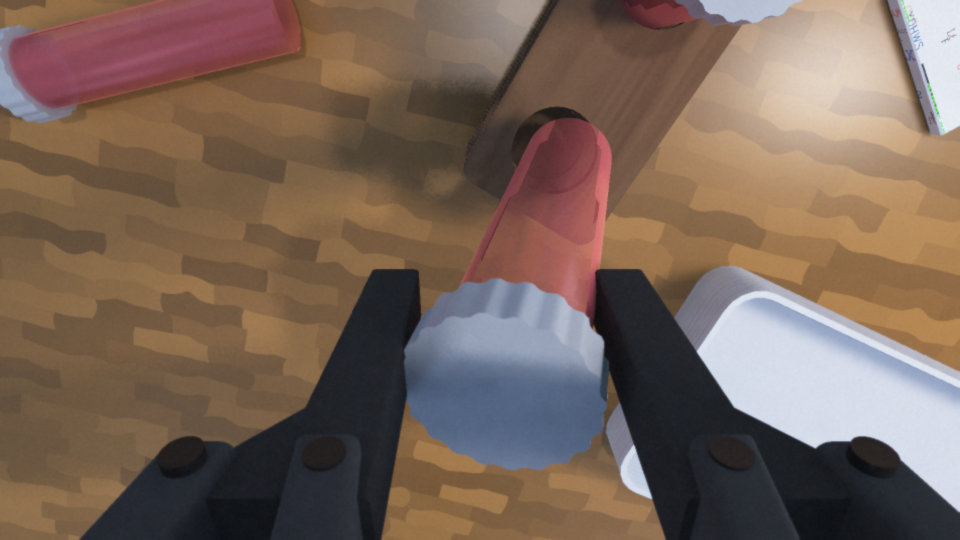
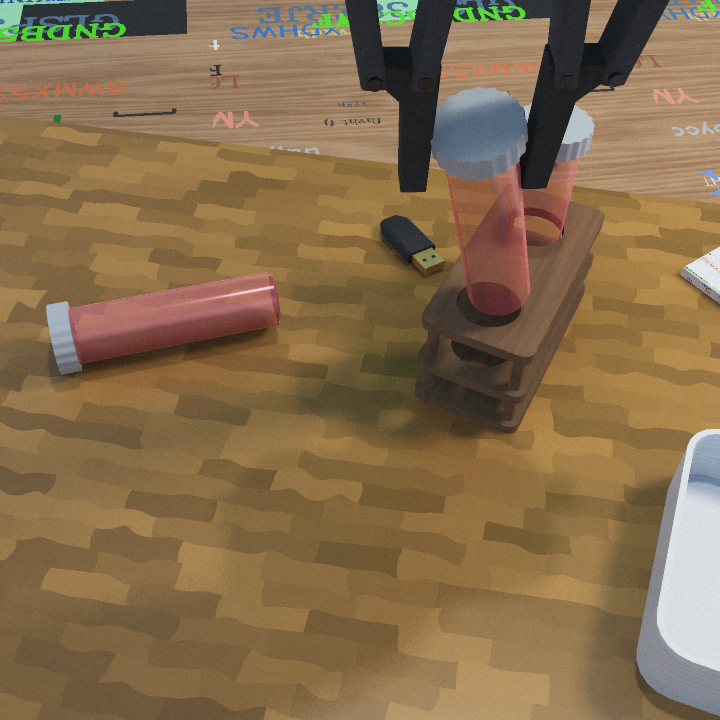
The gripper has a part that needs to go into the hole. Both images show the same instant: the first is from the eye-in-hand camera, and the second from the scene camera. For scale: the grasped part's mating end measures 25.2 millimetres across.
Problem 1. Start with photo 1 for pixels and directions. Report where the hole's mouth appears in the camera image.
[554, 151]
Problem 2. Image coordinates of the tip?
[568, 158]
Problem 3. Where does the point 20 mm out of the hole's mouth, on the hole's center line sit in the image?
[563, 161]
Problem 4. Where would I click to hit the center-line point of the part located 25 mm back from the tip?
[558, 193]
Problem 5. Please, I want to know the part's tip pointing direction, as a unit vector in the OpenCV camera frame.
[0.24, -0.52, 0.82]
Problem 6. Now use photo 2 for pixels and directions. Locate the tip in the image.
[499, 290]
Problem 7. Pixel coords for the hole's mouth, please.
[488, 303]
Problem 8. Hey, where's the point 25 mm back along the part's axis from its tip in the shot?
[494, 255]
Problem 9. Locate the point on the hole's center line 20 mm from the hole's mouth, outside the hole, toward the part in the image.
[495, 268]
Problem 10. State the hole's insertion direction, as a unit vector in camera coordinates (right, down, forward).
[-0.02, 0.67, 0.74]
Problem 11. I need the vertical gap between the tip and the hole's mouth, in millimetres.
8.5
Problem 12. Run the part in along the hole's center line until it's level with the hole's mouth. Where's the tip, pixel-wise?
[496, 305]
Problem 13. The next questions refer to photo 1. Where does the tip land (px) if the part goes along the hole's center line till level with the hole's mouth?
[564, 154]
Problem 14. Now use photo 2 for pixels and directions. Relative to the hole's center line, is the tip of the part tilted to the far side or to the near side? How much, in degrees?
16° to the far side
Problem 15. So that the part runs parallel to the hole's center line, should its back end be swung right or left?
right
